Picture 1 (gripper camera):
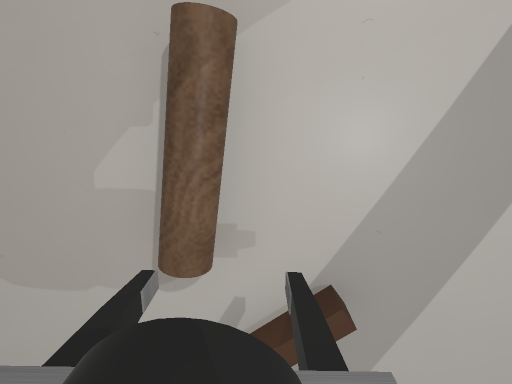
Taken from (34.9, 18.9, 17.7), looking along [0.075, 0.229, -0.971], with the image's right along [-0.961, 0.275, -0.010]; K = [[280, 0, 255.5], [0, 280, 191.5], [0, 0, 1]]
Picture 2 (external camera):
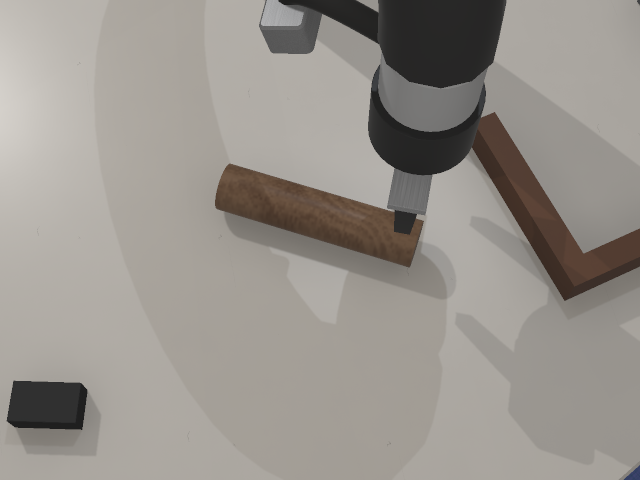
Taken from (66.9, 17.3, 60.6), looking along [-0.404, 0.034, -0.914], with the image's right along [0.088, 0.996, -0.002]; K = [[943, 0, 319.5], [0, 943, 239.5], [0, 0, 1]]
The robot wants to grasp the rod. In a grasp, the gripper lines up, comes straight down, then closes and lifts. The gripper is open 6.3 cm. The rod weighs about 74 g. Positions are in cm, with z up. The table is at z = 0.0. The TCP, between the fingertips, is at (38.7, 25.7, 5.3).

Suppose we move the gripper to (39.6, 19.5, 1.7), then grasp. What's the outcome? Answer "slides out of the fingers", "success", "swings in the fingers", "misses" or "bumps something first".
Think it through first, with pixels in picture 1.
Open fingertips: (128, 155) and (238, 156)
Their height above the table: 1.7 cm
Way in: clear.
The fingers overlap it by 1.6 cm from their tips.
Width at the pads: 3.3 cm
Once gripped, the pads press on it about 5° from head-on.
Weight: about 74 g
Center of mass: (194, 153), 0.2 cm horizontally from the middle of where it's gripped
The pads can hold that.
Answer: success

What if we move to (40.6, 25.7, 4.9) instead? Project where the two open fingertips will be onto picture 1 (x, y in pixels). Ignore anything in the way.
(127, 283) and (249, 285)

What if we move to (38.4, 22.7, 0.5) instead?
(172, 196) and (271, 197)
